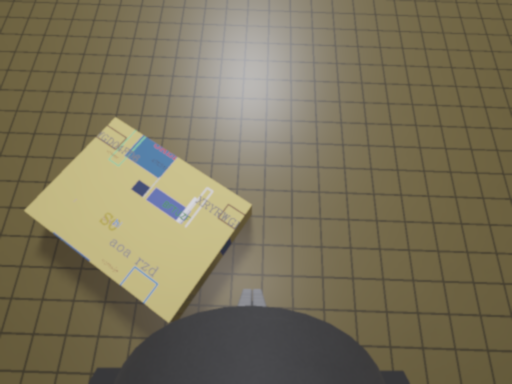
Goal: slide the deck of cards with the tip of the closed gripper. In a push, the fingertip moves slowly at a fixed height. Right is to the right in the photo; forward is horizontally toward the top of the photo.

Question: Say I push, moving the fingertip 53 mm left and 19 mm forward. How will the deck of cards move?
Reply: It slides, and turns clockwise by about 20° (seen from above).
